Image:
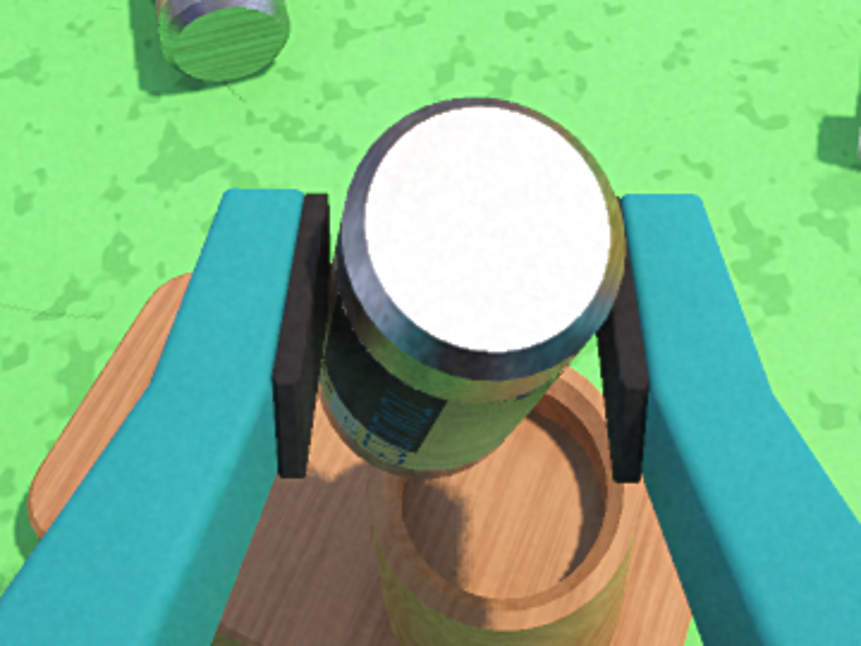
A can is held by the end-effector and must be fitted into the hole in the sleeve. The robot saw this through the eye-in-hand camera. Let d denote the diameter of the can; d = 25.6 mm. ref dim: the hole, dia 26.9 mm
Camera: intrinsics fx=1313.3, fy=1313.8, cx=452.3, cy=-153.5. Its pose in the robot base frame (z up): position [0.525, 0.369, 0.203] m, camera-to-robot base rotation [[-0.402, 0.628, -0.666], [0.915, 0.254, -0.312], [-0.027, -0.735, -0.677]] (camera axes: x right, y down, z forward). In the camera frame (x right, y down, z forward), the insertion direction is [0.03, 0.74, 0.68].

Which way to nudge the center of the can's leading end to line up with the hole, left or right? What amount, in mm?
9 mm right
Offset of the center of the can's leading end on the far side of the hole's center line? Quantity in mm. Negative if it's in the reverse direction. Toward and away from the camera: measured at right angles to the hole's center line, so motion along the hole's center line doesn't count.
5
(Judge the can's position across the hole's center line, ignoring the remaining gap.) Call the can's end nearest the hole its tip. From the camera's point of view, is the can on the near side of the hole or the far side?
The far side.
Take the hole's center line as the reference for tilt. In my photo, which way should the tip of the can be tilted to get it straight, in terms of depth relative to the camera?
Toward the camera
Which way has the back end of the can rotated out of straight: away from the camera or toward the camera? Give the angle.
Toward the camera, 13.0°
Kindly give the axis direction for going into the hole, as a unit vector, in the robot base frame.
[0.00, 0.00, -1.00]
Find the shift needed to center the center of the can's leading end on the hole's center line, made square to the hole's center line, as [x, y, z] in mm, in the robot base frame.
[0.4, 10.7, 0.0]
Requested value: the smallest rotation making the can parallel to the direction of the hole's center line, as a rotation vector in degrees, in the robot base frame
[14, -8, 0]
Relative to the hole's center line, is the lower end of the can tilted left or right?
Left
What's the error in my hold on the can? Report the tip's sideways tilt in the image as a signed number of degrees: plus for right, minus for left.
-8.8°
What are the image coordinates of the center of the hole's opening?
(502, 478)
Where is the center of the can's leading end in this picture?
(420, 364)
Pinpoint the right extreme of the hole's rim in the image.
(607, 472)
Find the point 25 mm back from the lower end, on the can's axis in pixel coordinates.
(448, 305)
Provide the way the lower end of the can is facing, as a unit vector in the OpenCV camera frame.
[-0.14, 0.57, 0.81]
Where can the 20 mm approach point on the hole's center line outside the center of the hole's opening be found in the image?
(502, 408)
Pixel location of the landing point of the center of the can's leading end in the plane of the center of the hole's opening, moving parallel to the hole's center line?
(427, 442)
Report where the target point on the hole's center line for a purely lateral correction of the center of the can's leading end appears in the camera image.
(502, 402)
